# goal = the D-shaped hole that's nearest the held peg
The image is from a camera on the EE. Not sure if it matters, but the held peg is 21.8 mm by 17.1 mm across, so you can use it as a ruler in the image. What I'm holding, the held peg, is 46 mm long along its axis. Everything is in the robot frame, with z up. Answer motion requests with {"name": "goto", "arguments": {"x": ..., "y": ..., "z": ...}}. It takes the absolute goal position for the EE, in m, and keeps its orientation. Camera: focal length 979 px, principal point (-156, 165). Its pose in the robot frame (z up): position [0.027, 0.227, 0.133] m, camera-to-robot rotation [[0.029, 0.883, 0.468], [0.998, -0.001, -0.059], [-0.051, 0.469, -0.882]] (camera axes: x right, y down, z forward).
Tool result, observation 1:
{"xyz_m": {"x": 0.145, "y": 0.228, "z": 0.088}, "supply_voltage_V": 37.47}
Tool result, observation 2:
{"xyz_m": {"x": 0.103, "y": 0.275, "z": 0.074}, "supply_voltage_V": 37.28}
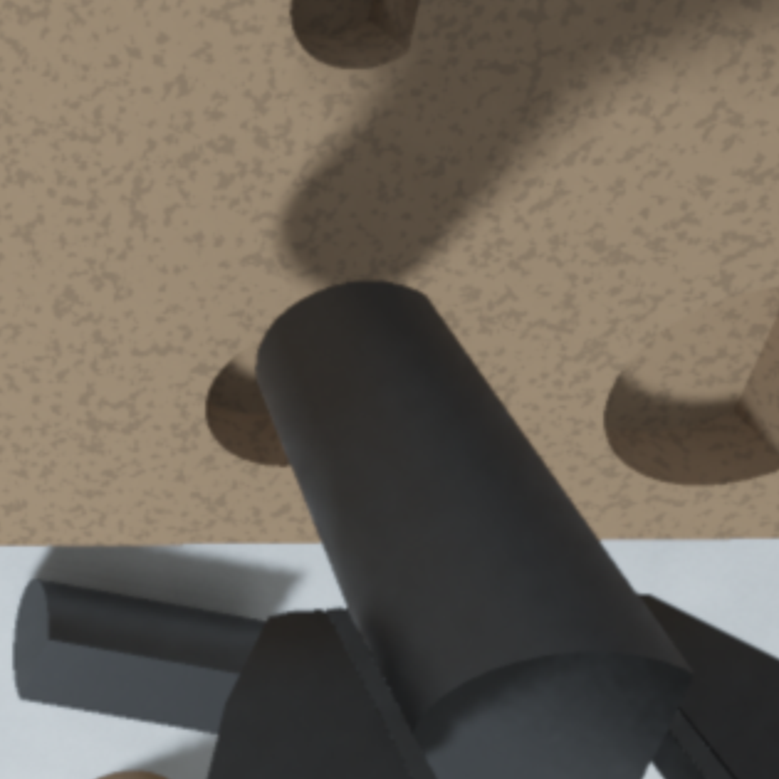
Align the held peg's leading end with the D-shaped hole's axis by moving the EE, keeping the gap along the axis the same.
{"name": "goto", "arguments": {"x": 0.123, "y": 0.277, "z": 0.074}}

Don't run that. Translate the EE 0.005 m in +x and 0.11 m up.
{"name": "goto", "arguments": {"x": 0.108, "y": 0.275, "z": 0.184}}

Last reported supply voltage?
37.28 V
